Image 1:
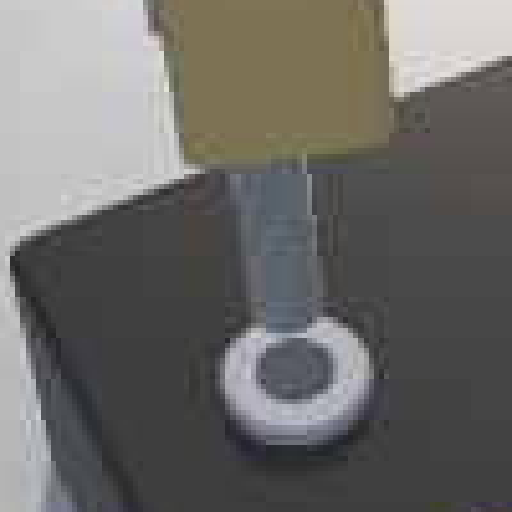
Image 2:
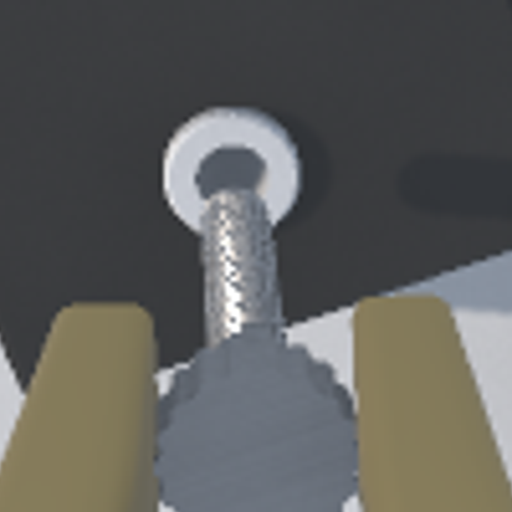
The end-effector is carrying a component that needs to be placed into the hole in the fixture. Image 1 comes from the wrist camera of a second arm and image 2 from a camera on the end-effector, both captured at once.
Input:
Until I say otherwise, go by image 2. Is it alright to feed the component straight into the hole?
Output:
Yes. It's lined up and straight, so push it straight in.
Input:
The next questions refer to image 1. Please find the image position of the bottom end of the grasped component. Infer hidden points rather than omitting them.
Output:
(287, 307)
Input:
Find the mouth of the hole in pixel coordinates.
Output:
(295, 370)
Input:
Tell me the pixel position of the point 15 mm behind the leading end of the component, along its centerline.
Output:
(270, 181)
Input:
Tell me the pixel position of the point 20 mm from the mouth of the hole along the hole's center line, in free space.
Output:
(274, 208)
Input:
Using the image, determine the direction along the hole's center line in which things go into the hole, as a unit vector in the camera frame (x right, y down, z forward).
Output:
[0.12, 0.73, 0.68]
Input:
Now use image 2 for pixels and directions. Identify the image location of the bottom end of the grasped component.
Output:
(235, 217)
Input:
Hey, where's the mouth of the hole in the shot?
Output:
(232, 179)
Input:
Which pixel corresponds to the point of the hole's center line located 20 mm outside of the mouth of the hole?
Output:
(244, 282)
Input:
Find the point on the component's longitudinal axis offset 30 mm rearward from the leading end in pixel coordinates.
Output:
(252, 397)
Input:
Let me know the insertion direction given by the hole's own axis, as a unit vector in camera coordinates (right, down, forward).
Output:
[-0.02, -0.26, 0.97]
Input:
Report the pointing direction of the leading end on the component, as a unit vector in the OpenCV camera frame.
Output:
[-0.01, -0.26, 0.96]
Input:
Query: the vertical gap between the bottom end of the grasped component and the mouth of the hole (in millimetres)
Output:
7.9 mm
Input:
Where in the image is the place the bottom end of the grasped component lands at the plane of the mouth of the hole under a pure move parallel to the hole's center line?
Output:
(230, 179)
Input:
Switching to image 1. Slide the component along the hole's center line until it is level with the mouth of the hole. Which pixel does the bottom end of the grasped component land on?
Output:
(295, 368)
